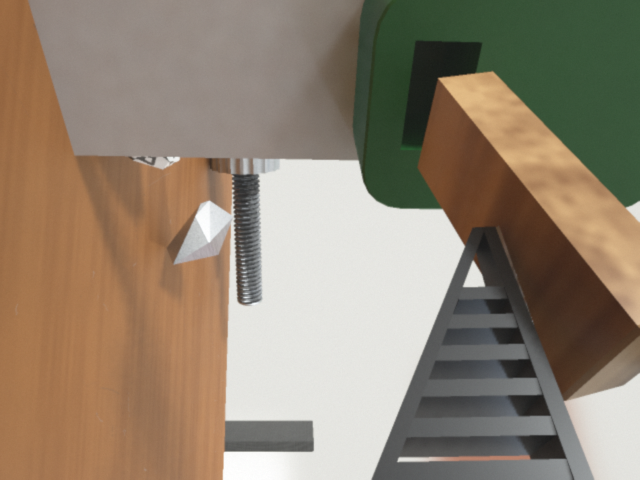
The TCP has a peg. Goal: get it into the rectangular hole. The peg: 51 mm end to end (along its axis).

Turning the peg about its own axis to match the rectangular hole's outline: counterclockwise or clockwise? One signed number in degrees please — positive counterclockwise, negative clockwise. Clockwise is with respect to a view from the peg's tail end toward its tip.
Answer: -3
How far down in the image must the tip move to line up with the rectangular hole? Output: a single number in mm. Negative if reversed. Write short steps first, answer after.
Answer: Tip at (450, 121), rectangular hole at (438, 99)
Gap along the axis ≈ 10.0 mm
Pushed straight in, it lands at (438, 104)
Its miss has a component of 5.3 px down in the image
Scale that way ≈ 4.84 px/mm
Offset = 5.3 / 4.84 = 1.1 mm
Final answer: -1.1
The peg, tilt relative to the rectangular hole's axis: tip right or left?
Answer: left
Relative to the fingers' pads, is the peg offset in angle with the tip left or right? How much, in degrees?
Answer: 14° left
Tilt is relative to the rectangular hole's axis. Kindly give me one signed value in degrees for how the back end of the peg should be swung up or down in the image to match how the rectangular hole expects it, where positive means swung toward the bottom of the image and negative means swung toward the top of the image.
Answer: -15°
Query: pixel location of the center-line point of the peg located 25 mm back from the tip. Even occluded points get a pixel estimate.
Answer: (519, 212)
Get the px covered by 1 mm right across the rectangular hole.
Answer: 4.8
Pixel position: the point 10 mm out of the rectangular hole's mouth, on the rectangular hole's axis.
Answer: (451, 115)
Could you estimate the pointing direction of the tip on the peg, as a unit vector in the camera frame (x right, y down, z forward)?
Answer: [-0.25, -0.74, 0.63]
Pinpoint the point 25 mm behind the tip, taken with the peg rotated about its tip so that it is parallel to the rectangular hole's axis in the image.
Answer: (495, 180)
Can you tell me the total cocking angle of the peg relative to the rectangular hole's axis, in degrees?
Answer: 20
